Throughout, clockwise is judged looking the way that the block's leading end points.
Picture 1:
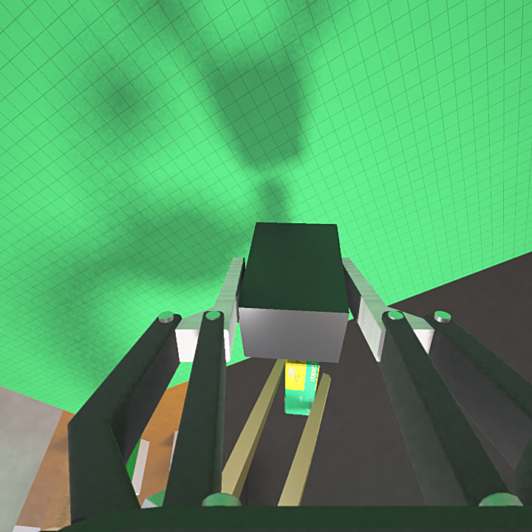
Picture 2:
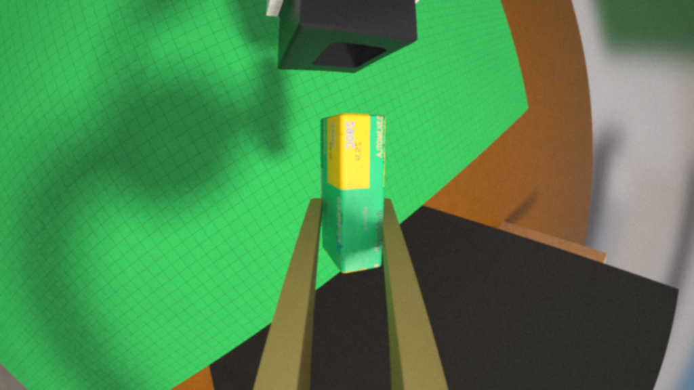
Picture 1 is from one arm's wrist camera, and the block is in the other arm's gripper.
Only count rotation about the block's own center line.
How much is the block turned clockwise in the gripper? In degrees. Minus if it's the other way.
21.0
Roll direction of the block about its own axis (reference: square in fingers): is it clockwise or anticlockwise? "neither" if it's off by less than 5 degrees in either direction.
clockwise
